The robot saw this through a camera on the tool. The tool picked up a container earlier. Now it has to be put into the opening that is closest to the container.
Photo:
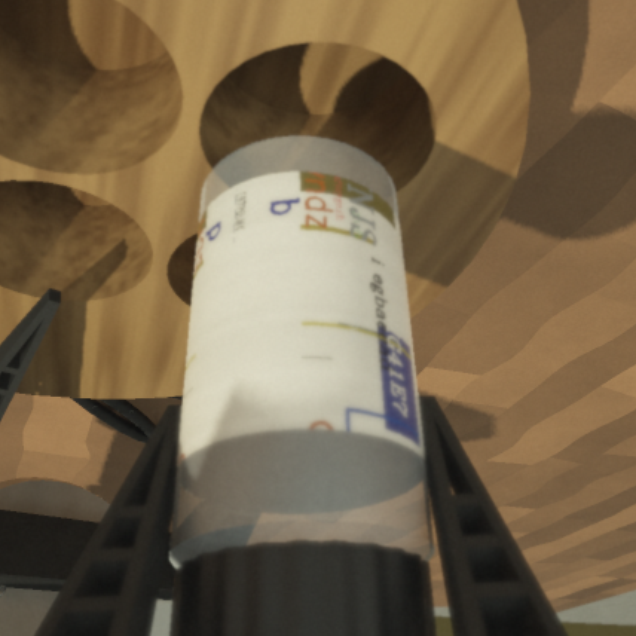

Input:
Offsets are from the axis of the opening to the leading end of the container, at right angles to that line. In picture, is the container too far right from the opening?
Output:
No
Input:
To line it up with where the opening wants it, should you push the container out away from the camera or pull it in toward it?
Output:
Pull in
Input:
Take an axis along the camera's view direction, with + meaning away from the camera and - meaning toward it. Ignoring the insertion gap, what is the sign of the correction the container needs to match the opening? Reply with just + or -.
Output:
-
